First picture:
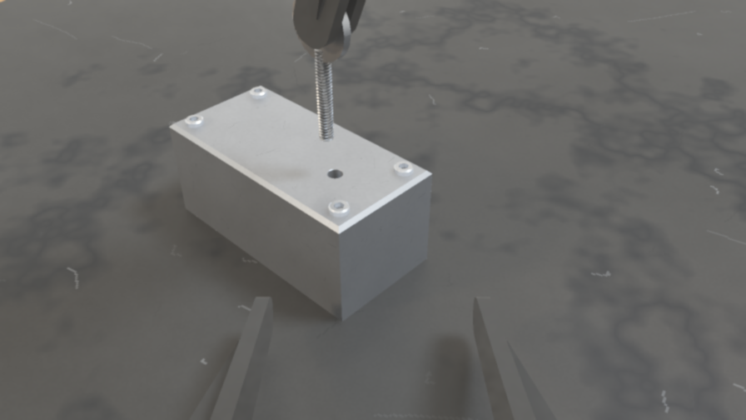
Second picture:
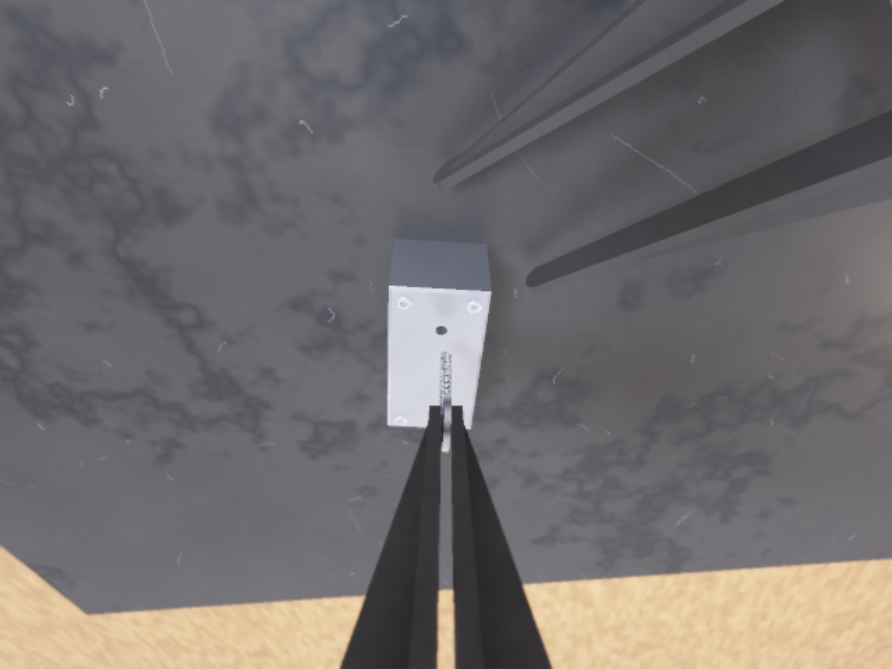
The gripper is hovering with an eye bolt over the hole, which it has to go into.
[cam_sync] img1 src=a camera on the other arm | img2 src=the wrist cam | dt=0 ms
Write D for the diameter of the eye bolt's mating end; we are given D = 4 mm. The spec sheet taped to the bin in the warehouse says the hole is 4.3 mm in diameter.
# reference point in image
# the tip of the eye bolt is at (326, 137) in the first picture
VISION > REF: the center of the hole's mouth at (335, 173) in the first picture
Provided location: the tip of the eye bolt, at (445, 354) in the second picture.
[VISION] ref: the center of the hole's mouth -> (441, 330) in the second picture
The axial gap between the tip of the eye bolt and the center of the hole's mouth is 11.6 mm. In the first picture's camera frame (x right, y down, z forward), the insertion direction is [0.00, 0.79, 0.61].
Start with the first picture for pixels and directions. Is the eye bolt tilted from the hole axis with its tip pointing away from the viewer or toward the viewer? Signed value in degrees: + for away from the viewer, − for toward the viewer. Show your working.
If it were straight, the eye bolt would be seen about 58° from end-on
It's seen about 58° from end-on
Its rear end leans 58 - 58 = 0°
Answer: 0
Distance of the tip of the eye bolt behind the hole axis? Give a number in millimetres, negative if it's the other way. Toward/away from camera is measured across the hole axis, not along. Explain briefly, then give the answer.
The first picture: tip at (326, 137), hole at (335, 173)
The second picture: tip at (445, 354), hole at (441, 330)
Let g be the gap along the axis, d the offset away from the first picture's camera, and s the offset to the right in the first picture
s ≈ -1.9 mm
In the first picture it looks 9.3 mm out along the axis: 0.82 g + 0.57 d = 9.3
In the second picture it looks 1.6 mm across the axis (right is positive): -0.72 d - 0.7 s = 1.6
Solving: g = 11.6 mm, d = -0.4 mm
Answer: -0.4
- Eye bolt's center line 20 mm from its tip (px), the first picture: (323, 66)
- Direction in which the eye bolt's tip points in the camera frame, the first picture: [0.00, 0.79, 0.61]
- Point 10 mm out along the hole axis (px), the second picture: (441, 349)
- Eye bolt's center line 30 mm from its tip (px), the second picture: (445, 420)
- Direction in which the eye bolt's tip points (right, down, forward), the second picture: [0.00, -0.65, 0.76]
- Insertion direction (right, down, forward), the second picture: [0.00, -0.65, 0.76]
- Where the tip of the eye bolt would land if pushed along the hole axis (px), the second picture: (445, 333)
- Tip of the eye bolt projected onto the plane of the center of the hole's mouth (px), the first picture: (328, 174)
